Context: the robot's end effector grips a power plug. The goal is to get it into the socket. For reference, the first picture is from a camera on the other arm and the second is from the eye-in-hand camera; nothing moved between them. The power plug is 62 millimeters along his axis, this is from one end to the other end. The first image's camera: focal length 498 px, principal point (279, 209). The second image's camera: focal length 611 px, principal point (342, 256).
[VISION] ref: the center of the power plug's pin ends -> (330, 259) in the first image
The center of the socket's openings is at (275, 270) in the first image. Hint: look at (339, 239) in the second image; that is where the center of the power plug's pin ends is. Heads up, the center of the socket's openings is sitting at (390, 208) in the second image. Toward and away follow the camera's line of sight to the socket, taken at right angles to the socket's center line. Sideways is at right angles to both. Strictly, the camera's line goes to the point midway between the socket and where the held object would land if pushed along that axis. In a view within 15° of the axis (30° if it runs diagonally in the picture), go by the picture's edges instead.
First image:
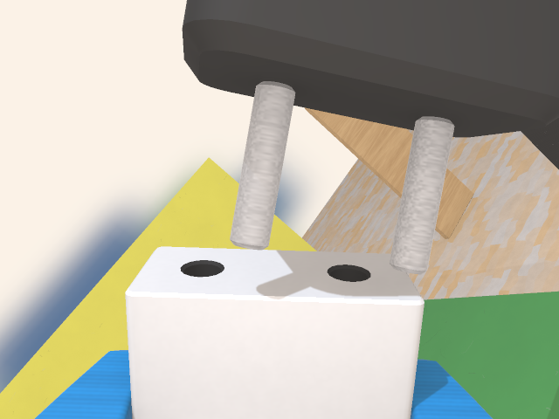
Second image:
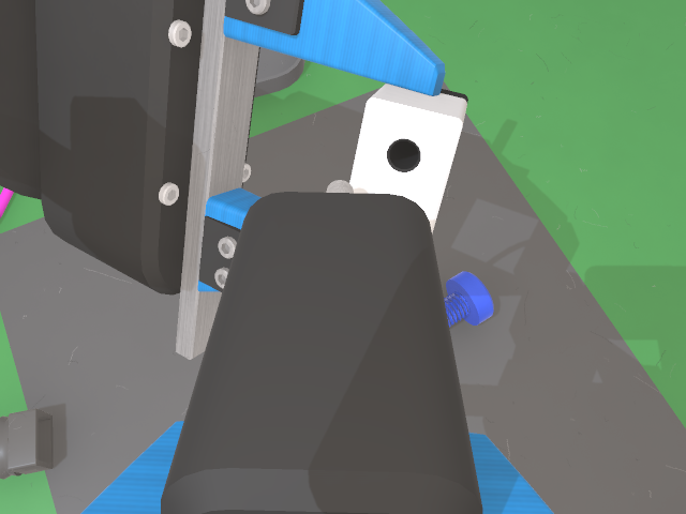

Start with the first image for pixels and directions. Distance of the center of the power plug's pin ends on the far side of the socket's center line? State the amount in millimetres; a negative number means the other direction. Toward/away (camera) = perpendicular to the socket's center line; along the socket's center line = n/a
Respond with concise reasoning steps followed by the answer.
The first image: tip at (330, 259), socket at (275, 270)
The second image: tip at (339, 239), socket at (390, 208)
Let g be the gap along the axis, d the offset away from the first image's camera, and s the offset to the right in the first image
s ≈ 6.5 mm
In the first image it looks 1.5 mm out along the axis: 0.92 g + 0.39 d - 0.02 s = 1.5
In the second image it looks -5.7 mm across the axis (right is positive): 0.99 d + 0.12 s = -5.7
Solving: g = 4.5 mm, d = -6.5 mm
=> -6.5

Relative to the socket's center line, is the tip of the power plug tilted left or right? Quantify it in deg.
left, 7°

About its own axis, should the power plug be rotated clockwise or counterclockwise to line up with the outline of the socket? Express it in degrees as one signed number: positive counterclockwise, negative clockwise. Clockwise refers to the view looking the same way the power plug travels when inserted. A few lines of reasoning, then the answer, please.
Across its tip, its midline runs from (229, 243) to (423, 273)
Matched to the socket, that would run from (229, 241) to (429, 276)
So it's rolled about 9° counterclockwise
=> -9

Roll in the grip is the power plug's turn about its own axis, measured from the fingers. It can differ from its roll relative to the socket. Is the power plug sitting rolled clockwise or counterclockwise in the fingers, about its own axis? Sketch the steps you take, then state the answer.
Across its tip, its midline runs from (229, 243) to (423, 273)
Square in the fingers, that would run from (229, 243) to (424, 273)
So it's rolled about 2° counterclockwise
=> counterclockwise

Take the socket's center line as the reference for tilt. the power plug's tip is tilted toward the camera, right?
yes

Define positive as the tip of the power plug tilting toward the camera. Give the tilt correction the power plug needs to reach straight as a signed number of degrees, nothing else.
-14

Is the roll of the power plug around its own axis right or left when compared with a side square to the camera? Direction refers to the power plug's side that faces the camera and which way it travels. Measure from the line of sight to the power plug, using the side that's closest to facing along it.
right
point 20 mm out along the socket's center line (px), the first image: (280, 114)
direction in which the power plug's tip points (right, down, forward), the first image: [-0.17, 0.98, 0.04]
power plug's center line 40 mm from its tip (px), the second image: (331, 426)
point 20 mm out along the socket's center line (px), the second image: (369, 254)
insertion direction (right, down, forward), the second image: [0.22, -0.40, 0.89]
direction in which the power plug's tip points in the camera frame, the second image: [0.02, -0.57, 0.82]
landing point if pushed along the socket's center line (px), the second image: (345, 230)
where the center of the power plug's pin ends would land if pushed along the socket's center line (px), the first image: (328, 295)
